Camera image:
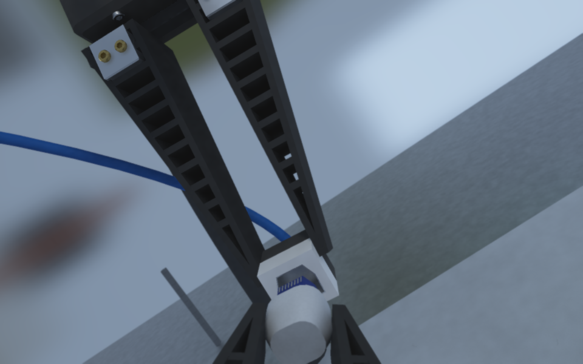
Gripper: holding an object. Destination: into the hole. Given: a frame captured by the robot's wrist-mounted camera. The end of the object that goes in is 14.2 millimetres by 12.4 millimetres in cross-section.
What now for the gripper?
It's lined up and straight, so slide it straight in.
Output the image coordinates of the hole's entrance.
[298, 286]
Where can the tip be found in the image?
[298, 295]
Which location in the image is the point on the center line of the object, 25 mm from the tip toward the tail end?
[298, 338]
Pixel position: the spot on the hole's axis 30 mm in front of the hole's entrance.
[297, 334]
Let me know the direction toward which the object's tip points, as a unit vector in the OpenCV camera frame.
[0.02, -0.24, 0.97]
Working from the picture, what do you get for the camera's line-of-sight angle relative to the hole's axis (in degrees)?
28 degrees
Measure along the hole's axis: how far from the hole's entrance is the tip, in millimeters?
7 mm
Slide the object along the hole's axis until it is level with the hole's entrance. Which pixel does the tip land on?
[299, 286]
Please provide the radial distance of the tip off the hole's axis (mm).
0 mm
